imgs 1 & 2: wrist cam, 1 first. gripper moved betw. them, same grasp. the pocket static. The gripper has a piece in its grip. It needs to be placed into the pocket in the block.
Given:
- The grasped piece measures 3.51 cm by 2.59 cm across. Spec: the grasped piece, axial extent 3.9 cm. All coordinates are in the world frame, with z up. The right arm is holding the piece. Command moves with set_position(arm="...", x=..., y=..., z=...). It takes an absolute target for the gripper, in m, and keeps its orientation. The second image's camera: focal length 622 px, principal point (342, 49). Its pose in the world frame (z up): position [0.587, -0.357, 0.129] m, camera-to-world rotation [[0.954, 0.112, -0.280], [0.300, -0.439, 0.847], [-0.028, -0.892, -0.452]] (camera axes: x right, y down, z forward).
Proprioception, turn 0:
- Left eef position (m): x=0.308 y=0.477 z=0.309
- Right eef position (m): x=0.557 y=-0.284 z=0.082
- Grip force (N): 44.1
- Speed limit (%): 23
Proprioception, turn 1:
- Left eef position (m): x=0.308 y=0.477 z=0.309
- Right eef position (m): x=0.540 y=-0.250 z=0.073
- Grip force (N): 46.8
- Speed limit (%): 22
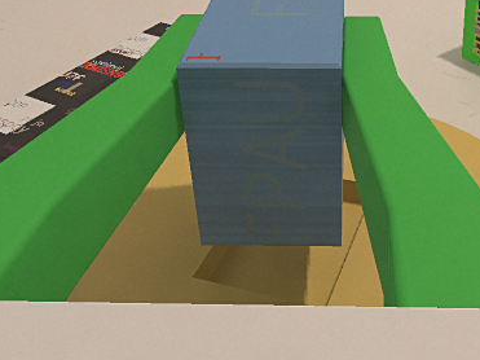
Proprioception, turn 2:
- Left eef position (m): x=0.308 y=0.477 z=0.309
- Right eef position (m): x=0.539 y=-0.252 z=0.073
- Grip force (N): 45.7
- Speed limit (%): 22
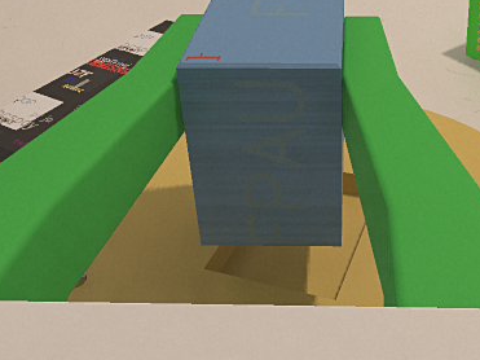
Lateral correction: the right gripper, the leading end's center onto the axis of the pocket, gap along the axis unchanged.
set_position(arm="right", x=0.541, y=-0.248, z=0.073)

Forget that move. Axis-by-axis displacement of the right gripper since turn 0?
x=-0.018 y=0.032 z=-0.009

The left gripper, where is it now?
x=0.308 y=0.477 z=0.309

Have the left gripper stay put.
set_position(arm="left", x=0.308, y=0.477, z=0.309)
